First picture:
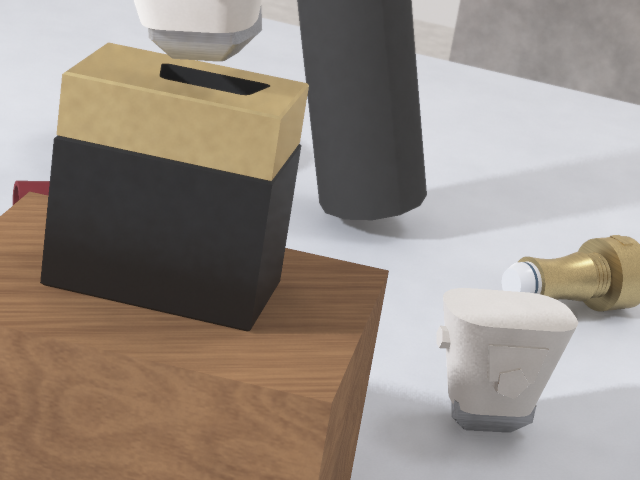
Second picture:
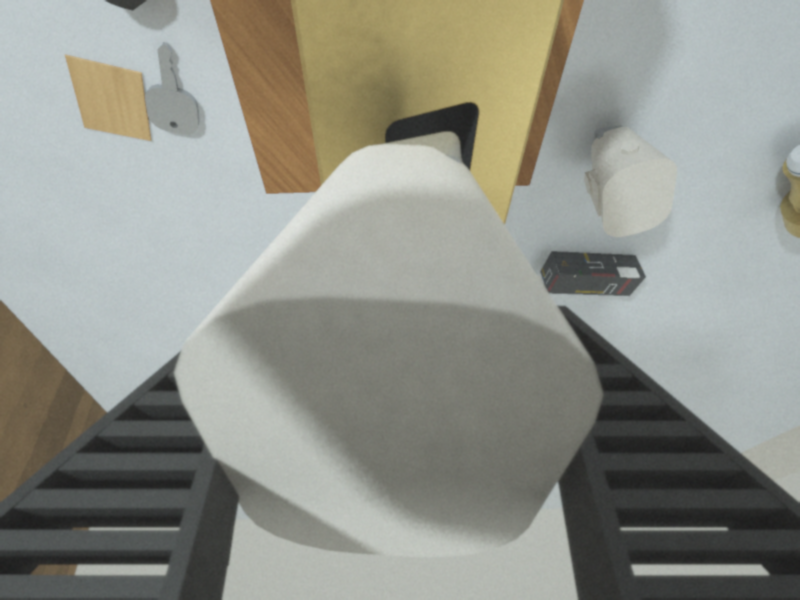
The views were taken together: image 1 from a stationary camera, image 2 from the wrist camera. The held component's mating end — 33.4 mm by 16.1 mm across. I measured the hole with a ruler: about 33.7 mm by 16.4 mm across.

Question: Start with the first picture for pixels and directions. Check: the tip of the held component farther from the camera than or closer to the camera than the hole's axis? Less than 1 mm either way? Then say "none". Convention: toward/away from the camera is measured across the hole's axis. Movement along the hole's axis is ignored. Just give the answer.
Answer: Closer

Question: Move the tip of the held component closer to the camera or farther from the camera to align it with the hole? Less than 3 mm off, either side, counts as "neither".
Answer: Farther

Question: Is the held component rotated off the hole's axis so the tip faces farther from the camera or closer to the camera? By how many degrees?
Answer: Farther, 4°

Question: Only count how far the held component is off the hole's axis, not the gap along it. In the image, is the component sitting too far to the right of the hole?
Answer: No

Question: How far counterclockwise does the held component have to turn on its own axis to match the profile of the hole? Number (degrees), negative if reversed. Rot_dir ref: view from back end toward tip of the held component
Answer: 1

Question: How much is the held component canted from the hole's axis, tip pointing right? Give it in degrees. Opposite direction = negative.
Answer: 10

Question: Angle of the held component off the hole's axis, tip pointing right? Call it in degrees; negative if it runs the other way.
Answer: 10
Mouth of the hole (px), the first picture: [210, 80]
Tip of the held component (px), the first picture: [201, 54]
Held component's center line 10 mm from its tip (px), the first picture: [199, 21]
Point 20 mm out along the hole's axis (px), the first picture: [219, 14]
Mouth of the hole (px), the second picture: [427, 182]
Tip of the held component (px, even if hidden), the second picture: [404, 203]
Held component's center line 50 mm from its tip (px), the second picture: [387, 466]
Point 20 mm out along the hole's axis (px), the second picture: [438, 258]
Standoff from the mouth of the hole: 8.5 mm
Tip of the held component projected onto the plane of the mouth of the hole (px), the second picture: [401, 173]
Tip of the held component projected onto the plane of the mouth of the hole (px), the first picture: [197, 82]
